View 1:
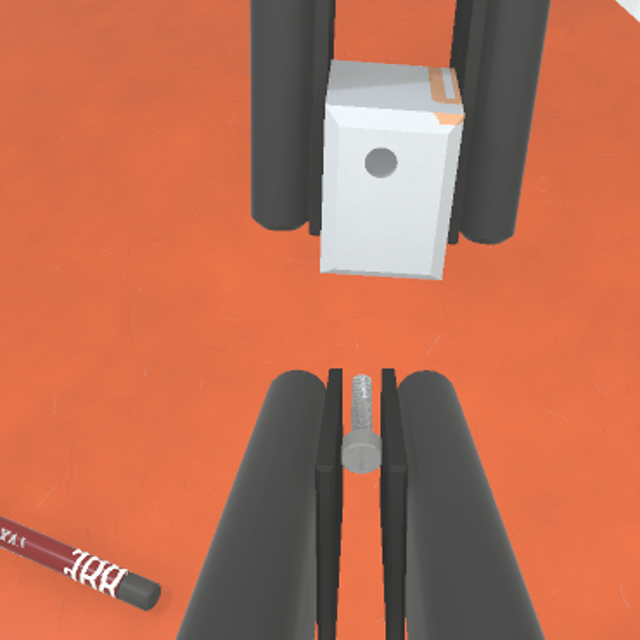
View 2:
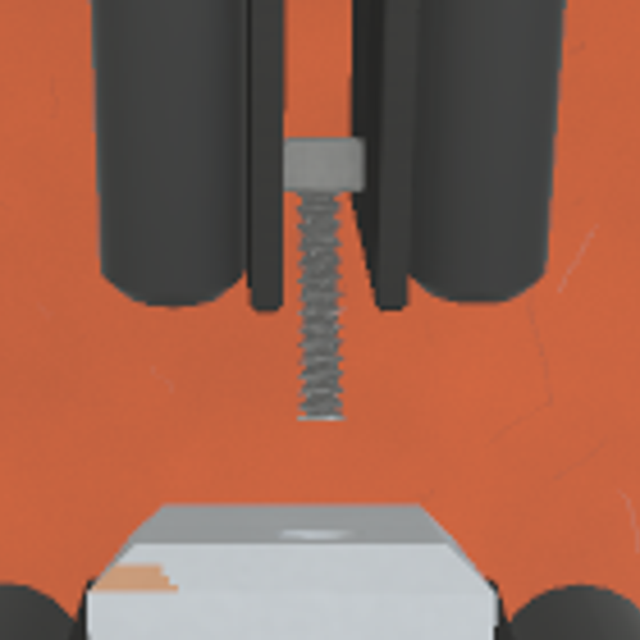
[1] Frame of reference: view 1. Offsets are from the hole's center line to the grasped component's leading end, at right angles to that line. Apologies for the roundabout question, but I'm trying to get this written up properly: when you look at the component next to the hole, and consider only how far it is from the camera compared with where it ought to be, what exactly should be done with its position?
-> Move it closer to the camera
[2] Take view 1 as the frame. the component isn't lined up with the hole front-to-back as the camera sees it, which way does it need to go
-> forward, toward the camera
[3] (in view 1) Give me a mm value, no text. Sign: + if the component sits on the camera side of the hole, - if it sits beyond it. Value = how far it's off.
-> -32.9
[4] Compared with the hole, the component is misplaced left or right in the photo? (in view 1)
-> Left
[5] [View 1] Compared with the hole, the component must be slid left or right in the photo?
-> Right
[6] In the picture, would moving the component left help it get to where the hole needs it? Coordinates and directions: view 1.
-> No
